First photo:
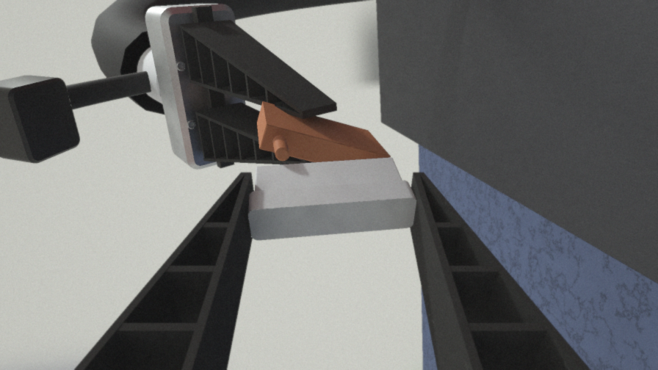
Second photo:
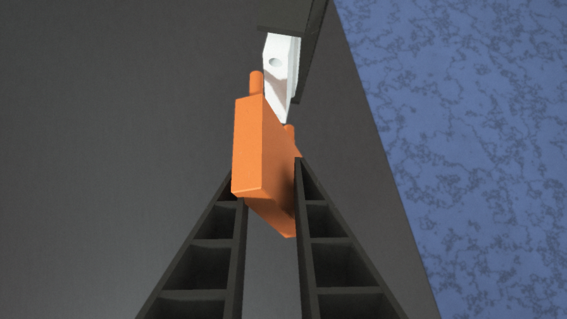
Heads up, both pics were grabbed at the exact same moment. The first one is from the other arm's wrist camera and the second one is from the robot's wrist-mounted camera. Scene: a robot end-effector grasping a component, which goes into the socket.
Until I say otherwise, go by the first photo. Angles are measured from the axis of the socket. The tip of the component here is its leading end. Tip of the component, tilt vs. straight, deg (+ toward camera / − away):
11°
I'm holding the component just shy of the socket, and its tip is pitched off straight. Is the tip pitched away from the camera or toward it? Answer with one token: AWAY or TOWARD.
TOWARD
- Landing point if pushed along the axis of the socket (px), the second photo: (275, 97)
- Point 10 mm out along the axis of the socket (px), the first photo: (322, 156)
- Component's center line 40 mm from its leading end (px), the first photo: (317, 132)
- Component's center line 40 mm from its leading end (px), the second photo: (275, 193)
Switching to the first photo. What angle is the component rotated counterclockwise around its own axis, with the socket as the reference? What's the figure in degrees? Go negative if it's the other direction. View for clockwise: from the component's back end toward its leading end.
20
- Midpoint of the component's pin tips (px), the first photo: (334, 167)
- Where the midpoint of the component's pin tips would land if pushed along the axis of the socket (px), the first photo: (335, 171)
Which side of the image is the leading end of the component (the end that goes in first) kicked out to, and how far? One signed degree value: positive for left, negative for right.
-6°
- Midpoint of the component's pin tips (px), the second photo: (274, 103)
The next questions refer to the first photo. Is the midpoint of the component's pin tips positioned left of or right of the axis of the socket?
Right
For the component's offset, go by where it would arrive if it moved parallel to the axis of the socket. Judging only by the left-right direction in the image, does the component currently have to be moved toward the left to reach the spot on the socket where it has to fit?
Yes
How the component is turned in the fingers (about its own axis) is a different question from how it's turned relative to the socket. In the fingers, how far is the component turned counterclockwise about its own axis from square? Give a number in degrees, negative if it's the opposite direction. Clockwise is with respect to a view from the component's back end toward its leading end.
21
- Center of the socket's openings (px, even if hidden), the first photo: (325, 172)
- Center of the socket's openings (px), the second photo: (275, 92)
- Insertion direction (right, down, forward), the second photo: [0.18, -0.89, 0.42]
